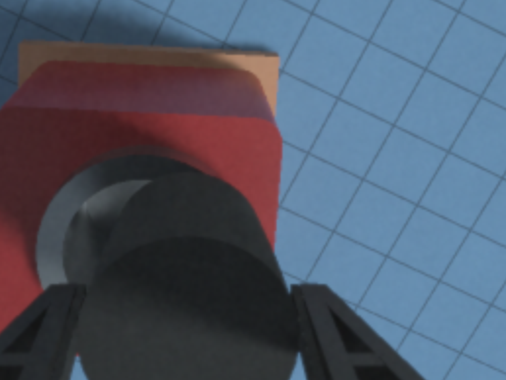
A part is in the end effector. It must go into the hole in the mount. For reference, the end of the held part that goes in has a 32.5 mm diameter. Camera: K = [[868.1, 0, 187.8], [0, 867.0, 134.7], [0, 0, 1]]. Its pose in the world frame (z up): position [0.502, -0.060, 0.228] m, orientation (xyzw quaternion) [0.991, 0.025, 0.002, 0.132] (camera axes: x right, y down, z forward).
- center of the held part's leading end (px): (188, 242)
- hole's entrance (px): (143, 257)
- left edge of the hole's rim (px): (62, 251)
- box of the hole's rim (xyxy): [62, 180, 225, 331]
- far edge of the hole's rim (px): (139, 331)
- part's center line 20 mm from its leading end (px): (188, 285)
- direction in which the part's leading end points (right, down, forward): [0.00, -0.26, 0.97]
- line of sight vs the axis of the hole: 23.4°
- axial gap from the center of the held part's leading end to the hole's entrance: 2.4 mm
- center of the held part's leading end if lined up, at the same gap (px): (143, 262)
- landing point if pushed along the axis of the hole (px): (188, 237)
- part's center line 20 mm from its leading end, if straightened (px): (187, 285)

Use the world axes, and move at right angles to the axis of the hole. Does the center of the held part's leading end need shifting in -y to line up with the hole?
yes

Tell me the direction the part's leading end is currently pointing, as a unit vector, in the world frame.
[0.00, 0.00, -1.00]

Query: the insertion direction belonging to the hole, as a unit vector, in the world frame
[0.00, 0.00, -1.00]

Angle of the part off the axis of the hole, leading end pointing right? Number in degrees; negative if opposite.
-0.2

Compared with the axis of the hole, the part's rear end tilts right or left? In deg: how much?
0.2° right

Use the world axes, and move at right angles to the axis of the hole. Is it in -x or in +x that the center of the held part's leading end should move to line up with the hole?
-x

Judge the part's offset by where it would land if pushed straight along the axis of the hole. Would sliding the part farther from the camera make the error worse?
No

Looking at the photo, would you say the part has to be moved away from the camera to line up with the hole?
Yes

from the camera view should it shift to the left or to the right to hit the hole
to the left
